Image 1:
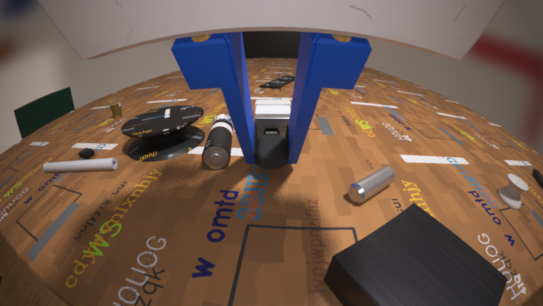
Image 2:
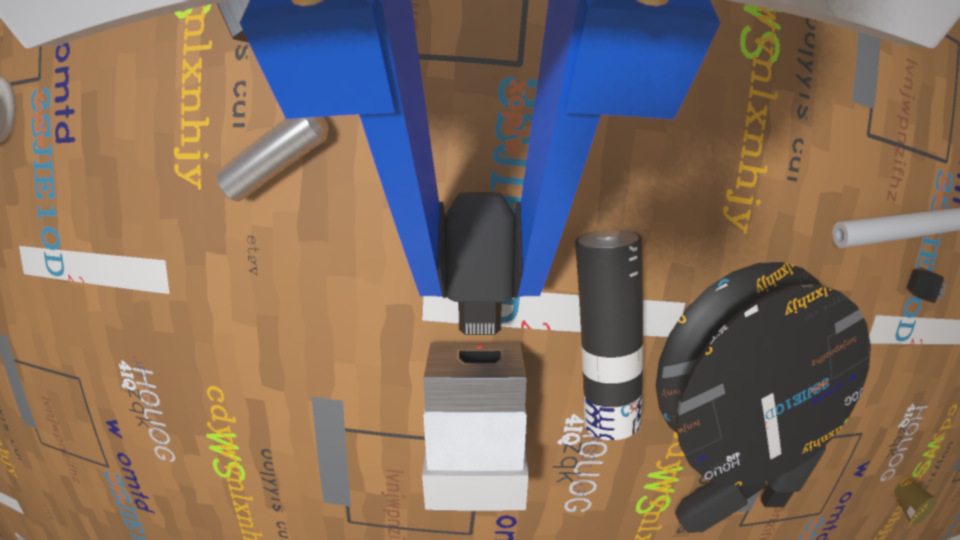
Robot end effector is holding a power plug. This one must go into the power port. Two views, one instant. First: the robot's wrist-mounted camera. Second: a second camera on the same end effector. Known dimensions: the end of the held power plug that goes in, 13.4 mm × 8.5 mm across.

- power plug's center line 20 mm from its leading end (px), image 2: (480,269)
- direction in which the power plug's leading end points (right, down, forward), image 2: [0.00, 0.95, 0.32]
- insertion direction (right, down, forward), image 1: [0.00, -0.47, 0.88]
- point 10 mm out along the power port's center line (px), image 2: (479,329)
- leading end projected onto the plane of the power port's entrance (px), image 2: (480,359)
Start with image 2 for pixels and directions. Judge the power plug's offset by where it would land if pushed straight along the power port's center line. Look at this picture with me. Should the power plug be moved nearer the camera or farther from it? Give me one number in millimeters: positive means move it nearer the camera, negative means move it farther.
-2 mm
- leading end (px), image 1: (271,136)
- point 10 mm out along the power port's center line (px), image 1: (271,137)
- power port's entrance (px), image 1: (271,132)
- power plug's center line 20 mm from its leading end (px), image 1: (271,147)
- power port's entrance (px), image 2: (479,357)
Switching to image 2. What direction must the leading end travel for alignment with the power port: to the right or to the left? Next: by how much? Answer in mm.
0 mm
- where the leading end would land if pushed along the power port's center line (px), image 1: (271,131)
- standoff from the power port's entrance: 11 mm
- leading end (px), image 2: (480,329)
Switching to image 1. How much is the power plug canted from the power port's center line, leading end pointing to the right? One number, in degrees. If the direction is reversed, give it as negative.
0
